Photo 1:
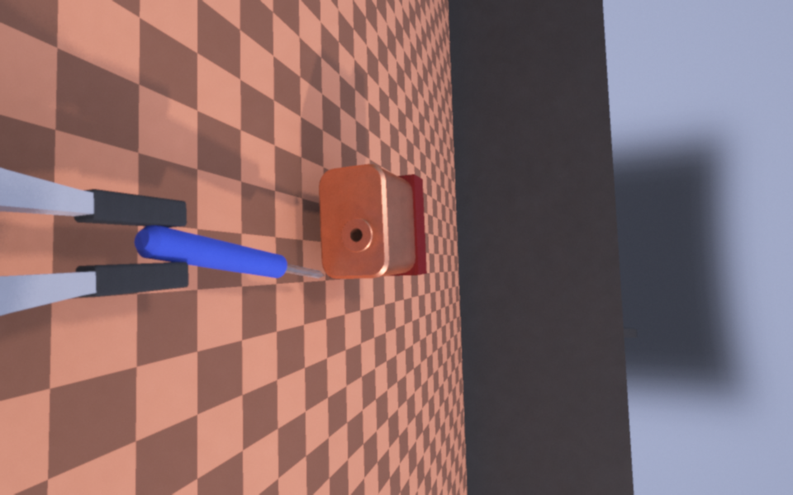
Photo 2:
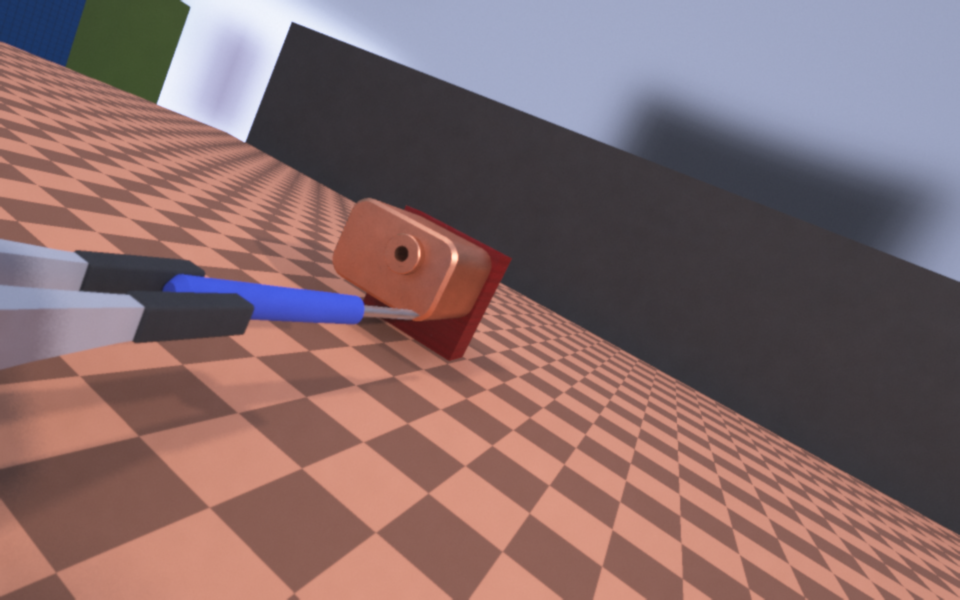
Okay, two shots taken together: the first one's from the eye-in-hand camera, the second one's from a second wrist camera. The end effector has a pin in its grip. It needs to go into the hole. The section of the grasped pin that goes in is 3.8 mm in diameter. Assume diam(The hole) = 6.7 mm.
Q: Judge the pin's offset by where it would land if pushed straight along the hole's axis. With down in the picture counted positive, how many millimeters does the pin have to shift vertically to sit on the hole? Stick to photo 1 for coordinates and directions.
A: -19.4 mm
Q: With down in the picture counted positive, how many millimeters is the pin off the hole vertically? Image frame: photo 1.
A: 19.4 mm
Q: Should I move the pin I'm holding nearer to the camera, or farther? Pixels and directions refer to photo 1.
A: I should move it nearer.
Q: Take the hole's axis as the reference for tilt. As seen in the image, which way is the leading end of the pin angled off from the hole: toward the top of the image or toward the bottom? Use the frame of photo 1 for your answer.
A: bottom
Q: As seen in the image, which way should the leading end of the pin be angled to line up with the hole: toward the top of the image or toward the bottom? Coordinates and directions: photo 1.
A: top
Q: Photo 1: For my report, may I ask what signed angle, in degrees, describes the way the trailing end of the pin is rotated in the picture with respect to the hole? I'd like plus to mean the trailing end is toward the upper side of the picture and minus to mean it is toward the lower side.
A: +10°
